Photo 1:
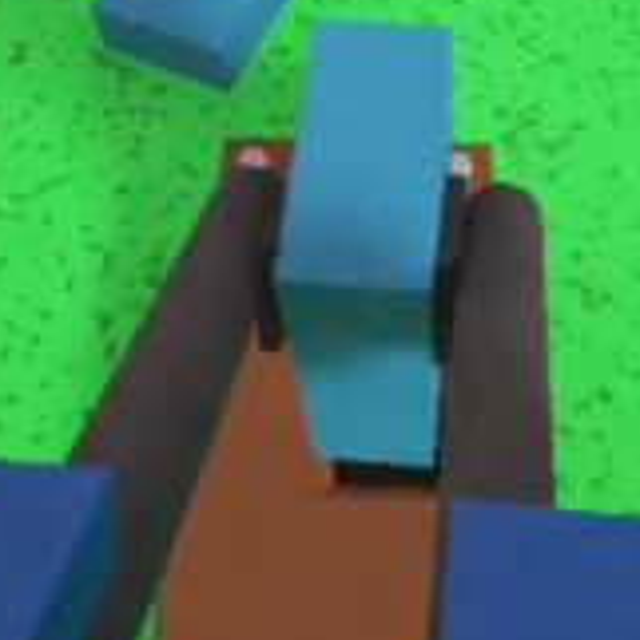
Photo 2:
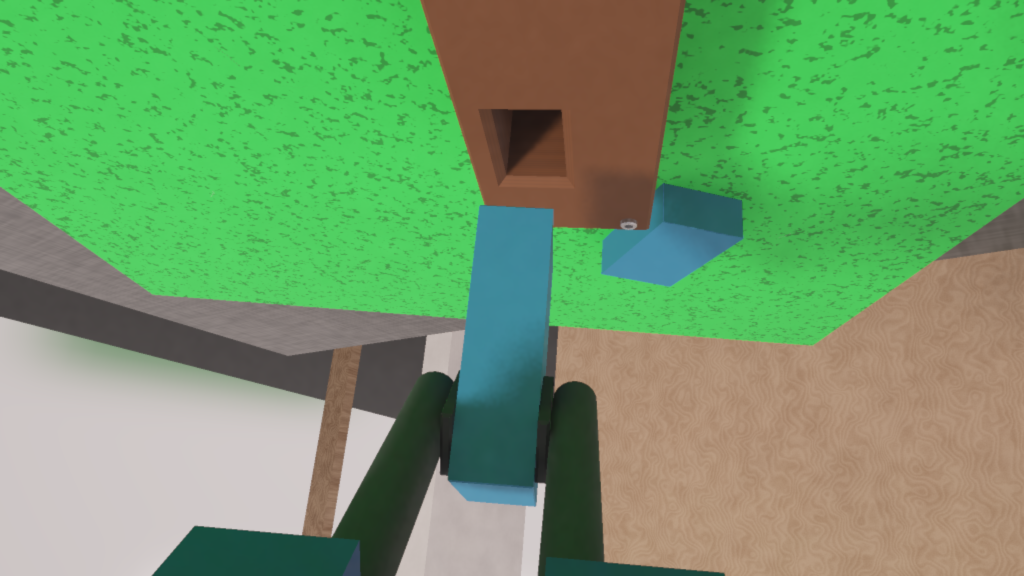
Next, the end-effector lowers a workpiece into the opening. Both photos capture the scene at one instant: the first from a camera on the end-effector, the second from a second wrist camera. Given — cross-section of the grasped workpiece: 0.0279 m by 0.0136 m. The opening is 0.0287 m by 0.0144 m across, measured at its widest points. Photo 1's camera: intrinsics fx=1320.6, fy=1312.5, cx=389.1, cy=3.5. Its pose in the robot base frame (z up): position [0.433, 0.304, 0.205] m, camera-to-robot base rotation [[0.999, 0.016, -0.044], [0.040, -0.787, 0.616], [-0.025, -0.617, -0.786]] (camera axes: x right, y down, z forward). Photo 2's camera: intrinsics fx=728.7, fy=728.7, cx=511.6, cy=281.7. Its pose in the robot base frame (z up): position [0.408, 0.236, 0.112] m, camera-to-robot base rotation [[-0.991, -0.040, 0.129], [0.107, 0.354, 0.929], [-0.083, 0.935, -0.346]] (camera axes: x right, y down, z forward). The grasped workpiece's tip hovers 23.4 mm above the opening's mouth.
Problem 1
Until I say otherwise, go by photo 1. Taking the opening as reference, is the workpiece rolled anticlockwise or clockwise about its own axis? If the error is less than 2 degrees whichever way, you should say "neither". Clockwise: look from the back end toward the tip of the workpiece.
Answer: Clockwise
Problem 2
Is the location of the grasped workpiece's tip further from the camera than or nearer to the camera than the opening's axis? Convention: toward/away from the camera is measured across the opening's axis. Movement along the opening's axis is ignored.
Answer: Nearer
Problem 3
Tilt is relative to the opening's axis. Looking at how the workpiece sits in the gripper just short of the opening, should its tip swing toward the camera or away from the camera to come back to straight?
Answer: Its tip should swing 2° toward the camera.
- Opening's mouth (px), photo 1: (391, 378)
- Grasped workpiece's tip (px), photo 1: (385, 346)
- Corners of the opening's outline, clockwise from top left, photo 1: (345, 282), (444, 284), (441, 484), (332, 481)
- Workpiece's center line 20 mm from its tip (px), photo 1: (380, 279)
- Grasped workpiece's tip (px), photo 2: (519, 239)
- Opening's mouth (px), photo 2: (530, 152)
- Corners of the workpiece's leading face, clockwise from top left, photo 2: (479, 204), (553, 208), (552, 269), (490, 266)
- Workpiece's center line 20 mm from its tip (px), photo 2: (510, 334)
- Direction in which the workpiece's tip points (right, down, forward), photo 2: [0.09, -0.92, 0.38]
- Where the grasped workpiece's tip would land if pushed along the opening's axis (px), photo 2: (528, 138)
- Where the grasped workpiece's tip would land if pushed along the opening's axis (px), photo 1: (390, 417)
